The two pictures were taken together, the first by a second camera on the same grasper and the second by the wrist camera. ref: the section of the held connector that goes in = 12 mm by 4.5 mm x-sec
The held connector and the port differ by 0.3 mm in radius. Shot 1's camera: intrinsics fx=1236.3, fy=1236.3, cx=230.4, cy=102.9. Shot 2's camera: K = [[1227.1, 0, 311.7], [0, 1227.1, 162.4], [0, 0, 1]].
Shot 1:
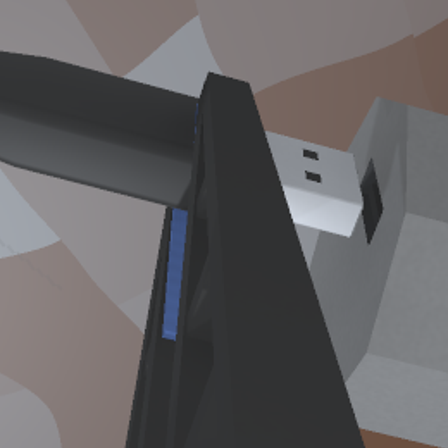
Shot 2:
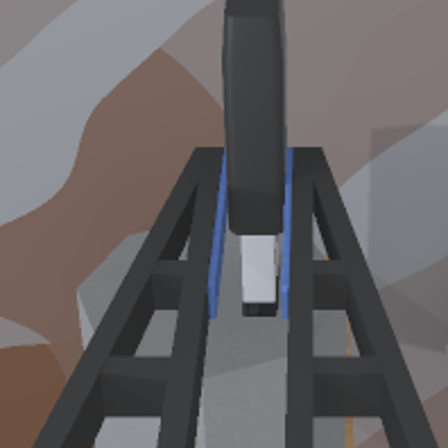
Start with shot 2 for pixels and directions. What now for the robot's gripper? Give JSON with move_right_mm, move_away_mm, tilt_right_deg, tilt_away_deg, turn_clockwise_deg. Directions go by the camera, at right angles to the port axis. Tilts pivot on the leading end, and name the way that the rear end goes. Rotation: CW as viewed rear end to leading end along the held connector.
{"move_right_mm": 0.0, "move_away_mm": -0.2, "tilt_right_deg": 0, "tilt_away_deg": 0, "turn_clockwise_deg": 0}
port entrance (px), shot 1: (370, 200)
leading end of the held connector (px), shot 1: (353, 194)
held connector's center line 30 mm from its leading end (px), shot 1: (97, 127)
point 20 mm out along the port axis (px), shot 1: (201, 155)
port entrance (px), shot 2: (261, 289)
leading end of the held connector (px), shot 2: (260, 277)
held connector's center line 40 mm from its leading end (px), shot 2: (254, 21)
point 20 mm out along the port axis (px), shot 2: (257, 170)
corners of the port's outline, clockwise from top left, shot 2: (245, 264), (279, 264), (277, 316), (241, 316)
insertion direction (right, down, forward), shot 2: [0.00, 0.86, 0.51]
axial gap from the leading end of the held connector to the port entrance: 2.0 mm
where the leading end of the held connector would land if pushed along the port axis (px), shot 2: (261, 289)
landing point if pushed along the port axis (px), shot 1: (370, 199)
